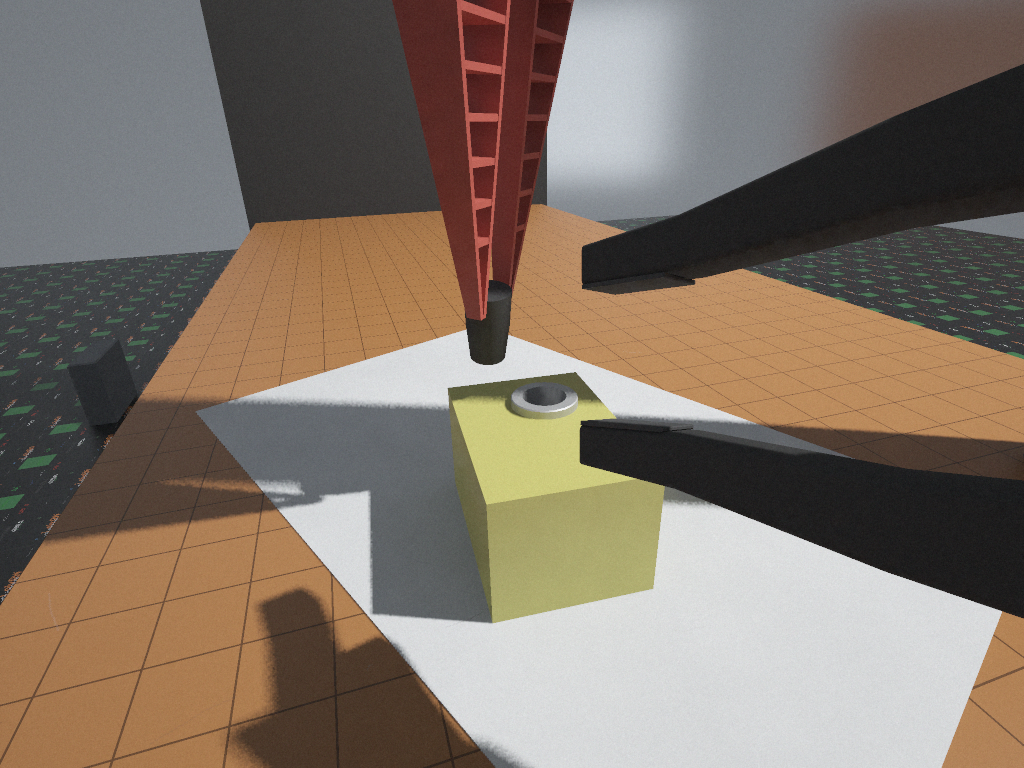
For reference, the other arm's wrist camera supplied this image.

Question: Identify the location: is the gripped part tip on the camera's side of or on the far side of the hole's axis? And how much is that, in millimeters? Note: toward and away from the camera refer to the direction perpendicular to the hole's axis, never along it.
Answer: far side, 9 mm
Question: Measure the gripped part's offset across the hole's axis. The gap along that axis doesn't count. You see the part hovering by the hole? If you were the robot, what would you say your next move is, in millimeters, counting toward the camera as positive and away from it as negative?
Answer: +9 mm
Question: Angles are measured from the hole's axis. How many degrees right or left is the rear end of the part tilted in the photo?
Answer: 3° right.
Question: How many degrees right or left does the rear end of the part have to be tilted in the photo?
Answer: 3° left.
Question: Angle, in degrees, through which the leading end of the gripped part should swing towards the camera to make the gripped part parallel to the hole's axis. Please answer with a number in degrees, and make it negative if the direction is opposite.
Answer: 11
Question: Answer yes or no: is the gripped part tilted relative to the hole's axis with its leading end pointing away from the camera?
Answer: yes
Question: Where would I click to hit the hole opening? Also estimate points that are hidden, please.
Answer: (544, 395)
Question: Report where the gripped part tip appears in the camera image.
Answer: (487, 355)
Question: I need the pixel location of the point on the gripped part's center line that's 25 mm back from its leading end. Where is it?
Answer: (487, 296)
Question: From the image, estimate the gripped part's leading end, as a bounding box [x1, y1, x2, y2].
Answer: [470, 346, 505, 365]
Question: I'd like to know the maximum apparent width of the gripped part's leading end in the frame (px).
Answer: 35 px
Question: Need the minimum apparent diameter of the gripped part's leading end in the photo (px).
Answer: 19 px
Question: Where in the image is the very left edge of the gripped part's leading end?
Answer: (470, 355)
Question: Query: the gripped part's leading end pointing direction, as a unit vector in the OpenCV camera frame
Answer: [-0.03, 0.81, 0.58]
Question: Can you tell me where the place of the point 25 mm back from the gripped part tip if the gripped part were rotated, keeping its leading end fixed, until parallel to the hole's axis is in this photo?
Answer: (484, 291)
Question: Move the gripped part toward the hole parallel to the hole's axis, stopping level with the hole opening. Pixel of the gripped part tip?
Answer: (489, 387)
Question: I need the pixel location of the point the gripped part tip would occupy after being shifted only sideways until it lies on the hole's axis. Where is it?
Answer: (544, 363)
